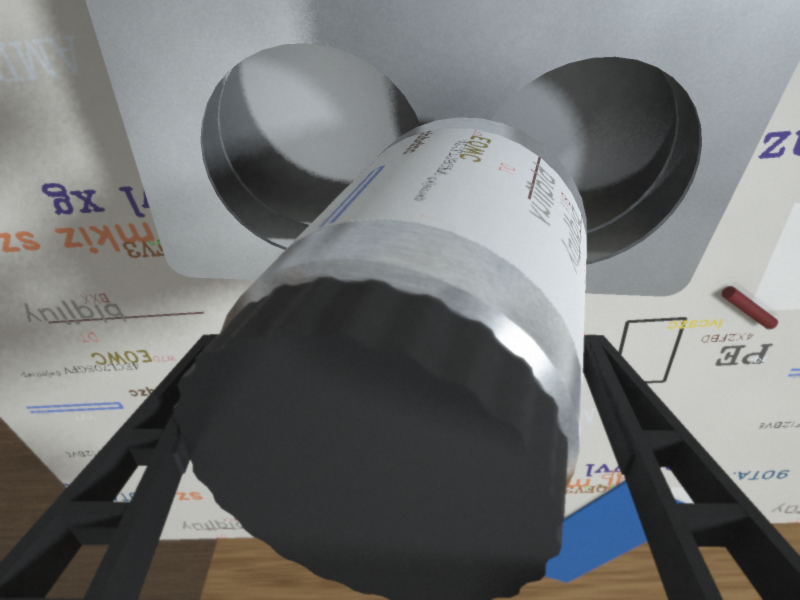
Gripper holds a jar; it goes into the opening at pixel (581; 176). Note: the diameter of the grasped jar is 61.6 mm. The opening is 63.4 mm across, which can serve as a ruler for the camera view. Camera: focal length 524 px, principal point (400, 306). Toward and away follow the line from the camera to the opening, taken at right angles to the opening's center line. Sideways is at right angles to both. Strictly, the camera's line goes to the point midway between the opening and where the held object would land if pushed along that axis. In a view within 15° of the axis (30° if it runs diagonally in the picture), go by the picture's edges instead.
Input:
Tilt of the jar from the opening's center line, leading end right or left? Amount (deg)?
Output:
Right, 12 deg

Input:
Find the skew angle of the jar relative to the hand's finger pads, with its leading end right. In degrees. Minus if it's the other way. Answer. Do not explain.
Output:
17

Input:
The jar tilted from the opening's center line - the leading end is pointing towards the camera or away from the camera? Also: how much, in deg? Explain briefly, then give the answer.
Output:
Leading end at (466, 231)
50 mm back along its center line: (417, 343)
If it were straight, that would be at (485, 366)
The difference has a component of 34.1 px towards the camera
At about 3.71 px/mm, that's 34.1 / 3.71 = 9.2 mm
Its rear end leans asin(9.2 / 50) = 11° that way, so its leading end points away from the camera
Final answer: Away, 11 deg
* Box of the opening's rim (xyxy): [469, 57, 701, 266]
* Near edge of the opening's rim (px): (556, 68)
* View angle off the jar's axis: 28 deg
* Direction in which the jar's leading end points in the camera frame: [0.29, -0.55, 0.78]
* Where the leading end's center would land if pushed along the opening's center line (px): (462, 202)
